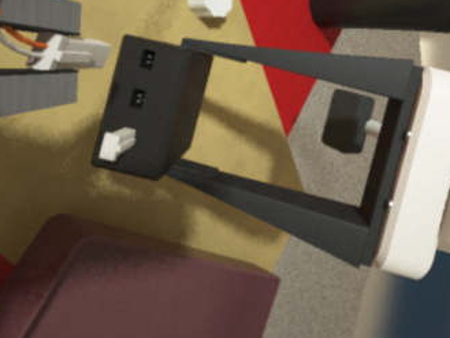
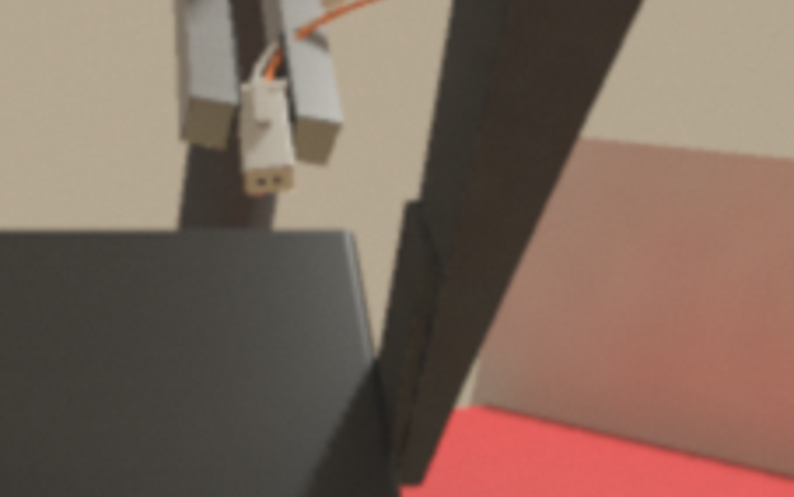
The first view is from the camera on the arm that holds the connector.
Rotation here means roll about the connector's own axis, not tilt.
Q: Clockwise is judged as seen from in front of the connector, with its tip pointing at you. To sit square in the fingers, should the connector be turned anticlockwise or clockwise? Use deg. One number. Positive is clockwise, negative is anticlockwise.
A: 19

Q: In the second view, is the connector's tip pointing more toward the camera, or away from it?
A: Toward
